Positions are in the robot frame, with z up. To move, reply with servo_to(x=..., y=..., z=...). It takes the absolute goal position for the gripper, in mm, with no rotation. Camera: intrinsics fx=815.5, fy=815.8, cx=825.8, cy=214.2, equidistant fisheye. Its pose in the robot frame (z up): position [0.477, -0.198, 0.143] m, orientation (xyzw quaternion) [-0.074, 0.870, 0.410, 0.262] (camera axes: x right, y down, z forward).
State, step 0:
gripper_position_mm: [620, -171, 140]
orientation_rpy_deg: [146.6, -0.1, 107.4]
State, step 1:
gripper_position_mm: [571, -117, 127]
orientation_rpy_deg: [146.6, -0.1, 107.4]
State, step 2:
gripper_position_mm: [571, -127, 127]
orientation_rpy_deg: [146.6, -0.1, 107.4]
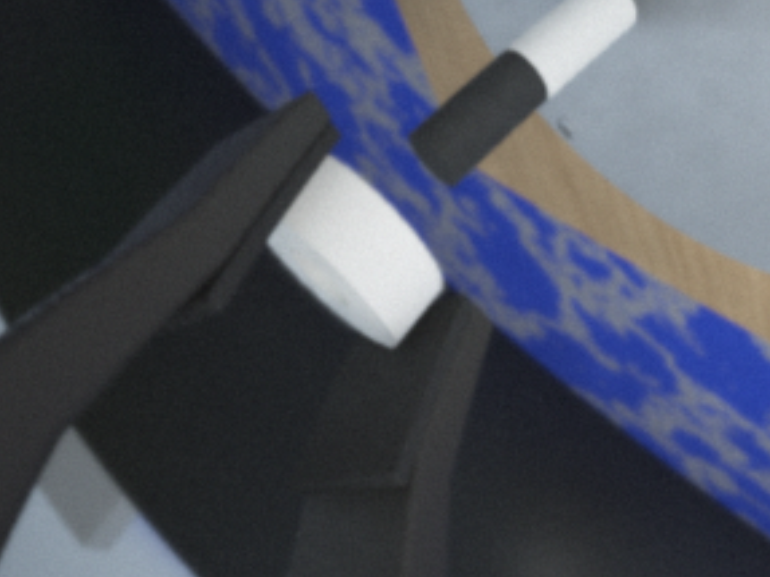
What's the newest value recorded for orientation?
[146.6, -0.1, 107.4]
